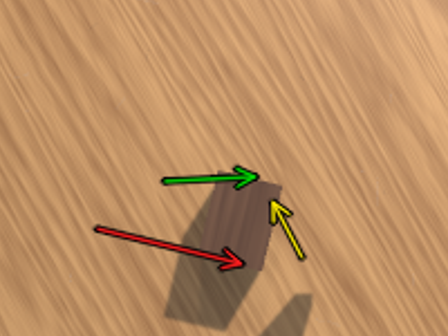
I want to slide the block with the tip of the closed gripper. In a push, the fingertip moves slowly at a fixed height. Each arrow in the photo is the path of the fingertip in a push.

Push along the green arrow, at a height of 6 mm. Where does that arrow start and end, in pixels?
From (164, 181) to (254, 176)

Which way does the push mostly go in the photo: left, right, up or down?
right

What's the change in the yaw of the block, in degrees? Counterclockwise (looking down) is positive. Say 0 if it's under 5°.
-45
